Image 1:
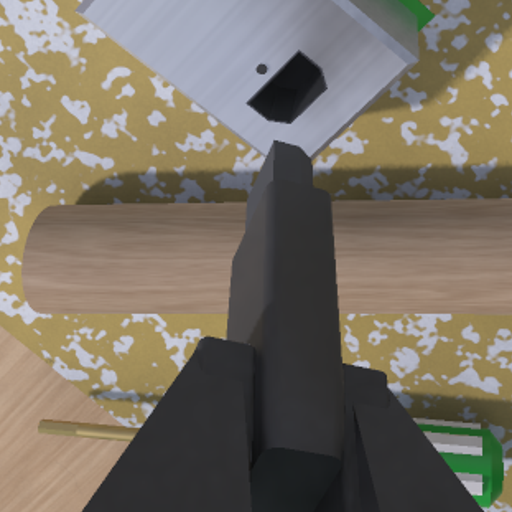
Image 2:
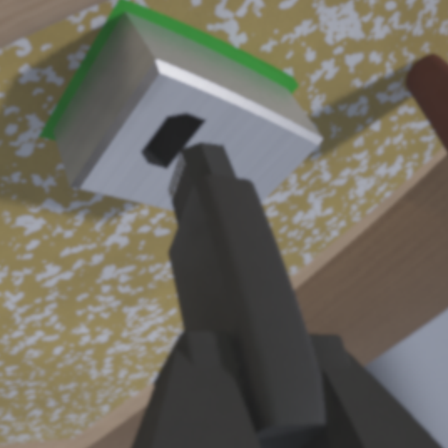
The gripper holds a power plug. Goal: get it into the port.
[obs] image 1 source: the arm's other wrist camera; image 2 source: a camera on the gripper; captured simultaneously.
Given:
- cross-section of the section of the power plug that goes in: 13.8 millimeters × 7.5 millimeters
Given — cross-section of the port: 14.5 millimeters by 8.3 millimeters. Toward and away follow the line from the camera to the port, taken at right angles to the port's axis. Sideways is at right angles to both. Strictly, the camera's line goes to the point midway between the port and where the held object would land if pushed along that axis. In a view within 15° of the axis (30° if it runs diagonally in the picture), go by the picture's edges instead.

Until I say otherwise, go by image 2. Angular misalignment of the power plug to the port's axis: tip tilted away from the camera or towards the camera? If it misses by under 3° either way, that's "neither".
away
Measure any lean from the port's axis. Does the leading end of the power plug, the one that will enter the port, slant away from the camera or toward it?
away
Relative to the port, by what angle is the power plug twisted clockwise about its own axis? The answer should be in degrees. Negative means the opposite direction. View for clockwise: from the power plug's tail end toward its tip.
-20
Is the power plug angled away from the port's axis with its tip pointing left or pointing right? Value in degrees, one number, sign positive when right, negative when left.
5
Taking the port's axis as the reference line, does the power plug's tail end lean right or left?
left
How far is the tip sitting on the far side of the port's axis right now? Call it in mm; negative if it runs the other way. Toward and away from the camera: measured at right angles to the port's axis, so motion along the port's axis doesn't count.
-7
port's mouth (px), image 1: (290, 91)
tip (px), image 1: (281, 174)
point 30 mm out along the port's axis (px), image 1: (266, 191)
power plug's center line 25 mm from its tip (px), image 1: (280, 295)
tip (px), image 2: (193, 171)
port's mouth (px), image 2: (170, 139)
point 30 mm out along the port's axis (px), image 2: (222, 252)
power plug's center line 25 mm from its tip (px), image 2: (226, 278)
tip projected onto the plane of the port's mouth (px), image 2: (165, 116)
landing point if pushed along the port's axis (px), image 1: (292, 124)
